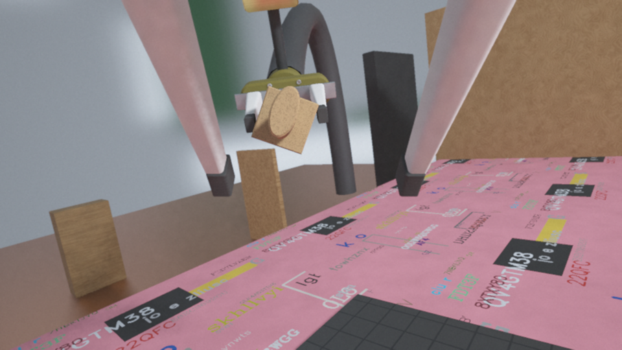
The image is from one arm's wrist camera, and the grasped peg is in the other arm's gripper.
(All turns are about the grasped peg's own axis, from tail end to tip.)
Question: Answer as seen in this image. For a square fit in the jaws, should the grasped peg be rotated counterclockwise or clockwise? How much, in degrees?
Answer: 27° counterclockwise
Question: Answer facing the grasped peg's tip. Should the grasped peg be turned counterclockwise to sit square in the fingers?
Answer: Yes
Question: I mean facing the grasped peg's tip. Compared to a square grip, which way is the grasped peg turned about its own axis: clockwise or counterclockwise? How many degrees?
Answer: 27° clockwise
